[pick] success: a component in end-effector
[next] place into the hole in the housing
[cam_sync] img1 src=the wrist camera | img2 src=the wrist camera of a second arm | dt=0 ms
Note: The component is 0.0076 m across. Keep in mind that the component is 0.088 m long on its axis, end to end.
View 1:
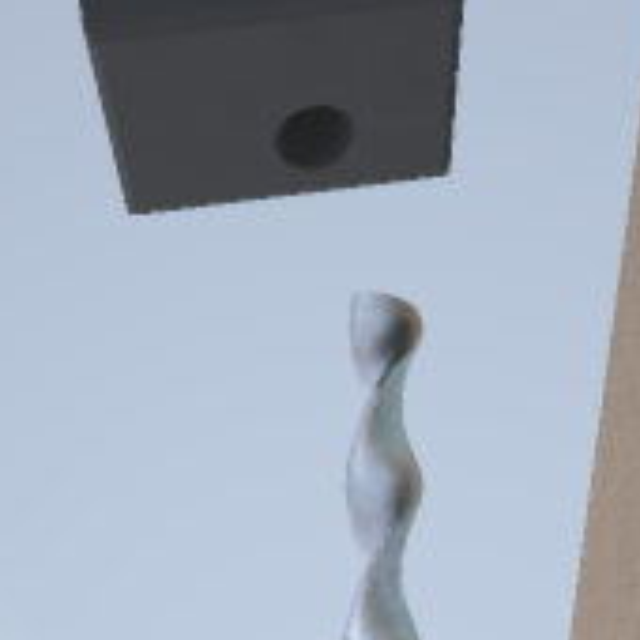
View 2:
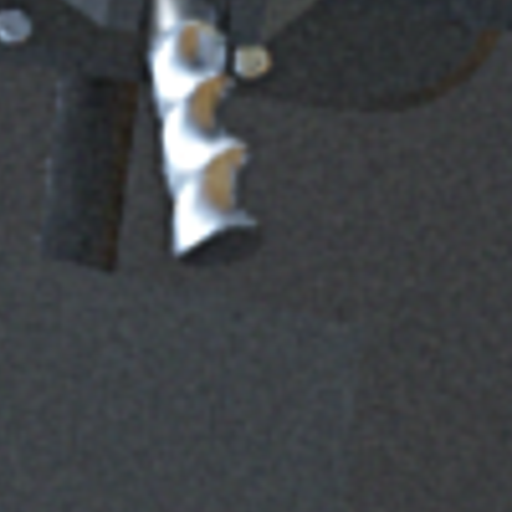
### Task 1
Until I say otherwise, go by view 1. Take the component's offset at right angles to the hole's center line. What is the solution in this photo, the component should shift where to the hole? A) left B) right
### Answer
A
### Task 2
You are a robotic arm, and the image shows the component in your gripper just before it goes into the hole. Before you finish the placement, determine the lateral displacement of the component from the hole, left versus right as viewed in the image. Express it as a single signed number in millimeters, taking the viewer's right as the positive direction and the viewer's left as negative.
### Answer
+4.0 mm
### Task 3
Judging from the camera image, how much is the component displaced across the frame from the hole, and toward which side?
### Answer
4.0 mm toward the right
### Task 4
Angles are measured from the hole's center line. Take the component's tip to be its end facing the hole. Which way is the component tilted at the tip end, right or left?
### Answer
Right
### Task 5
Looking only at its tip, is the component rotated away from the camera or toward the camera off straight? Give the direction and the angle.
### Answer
Away from the camera, 7°
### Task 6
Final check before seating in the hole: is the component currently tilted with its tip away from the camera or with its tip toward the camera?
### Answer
It is tilted with its tip 7° away from the camera.
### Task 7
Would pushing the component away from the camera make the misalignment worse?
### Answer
Yes
